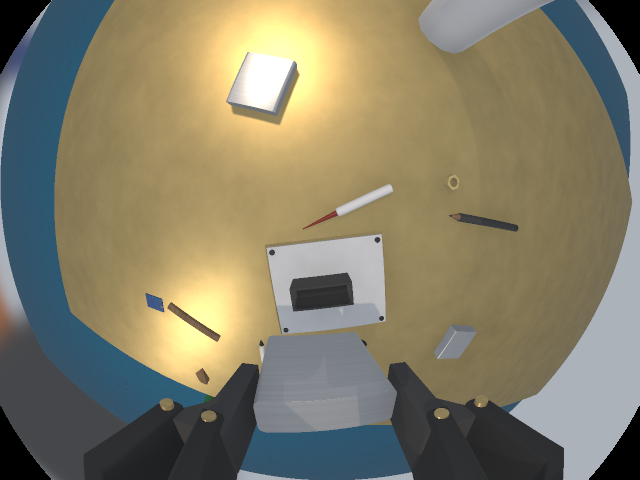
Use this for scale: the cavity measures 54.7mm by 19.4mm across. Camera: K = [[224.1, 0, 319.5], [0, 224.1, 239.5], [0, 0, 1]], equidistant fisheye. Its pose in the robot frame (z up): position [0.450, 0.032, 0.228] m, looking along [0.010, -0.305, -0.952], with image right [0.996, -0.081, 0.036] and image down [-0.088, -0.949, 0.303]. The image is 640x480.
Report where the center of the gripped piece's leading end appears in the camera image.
(313, 347)
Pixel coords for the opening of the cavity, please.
(322, 297)
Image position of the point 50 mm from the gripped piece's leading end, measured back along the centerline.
(325, 403)
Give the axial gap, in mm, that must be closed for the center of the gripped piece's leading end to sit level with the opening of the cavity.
Can't tell exactly at this size: about 69 to 91 mm. A closer look would help.
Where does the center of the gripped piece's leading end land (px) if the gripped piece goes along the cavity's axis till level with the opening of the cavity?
(314, 296)
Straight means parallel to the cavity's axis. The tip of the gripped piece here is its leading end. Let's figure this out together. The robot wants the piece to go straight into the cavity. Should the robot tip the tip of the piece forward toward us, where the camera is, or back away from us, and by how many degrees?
Forward toward us, 6 degrees.
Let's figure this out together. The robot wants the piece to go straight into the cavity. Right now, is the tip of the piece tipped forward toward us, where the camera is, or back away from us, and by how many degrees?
Back away from us, 6 degrees.
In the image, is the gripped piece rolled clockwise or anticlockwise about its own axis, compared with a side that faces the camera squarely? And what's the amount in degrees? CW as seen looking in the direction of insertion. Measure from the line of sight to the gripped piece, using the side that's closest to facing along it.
clockwise, 9°
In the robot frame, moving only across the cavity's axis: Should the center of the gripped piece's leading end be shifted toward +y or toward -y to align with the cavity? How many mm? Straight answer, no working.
-y, 1.8 mm
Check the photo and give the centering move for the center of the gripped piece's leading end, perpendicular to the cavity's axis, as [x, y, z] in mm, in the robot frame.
[7.0, -1.8, 0.4]
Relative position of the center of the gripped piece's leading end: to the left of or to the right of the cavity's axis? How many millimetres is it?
left, 7.1 mm
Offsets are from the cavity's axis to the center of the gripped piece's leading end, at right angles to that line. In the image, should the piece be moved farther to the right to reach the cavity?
Yes
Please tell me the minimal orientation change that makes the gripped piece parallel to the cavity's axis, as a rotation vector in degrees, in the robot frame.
[6, -6, 1]
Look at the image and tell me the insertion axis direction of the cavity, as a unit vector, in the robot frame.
[0.01, -0.18, -0.98]
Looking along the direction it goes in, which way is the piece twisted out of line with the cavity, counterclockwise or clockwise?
It's twisted 7° clockwise out of line.
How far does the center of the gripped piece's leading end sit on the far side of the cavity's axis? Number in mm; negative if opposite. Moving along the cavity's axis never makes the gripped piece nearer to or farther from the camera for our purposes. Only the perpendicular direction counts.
-1.3
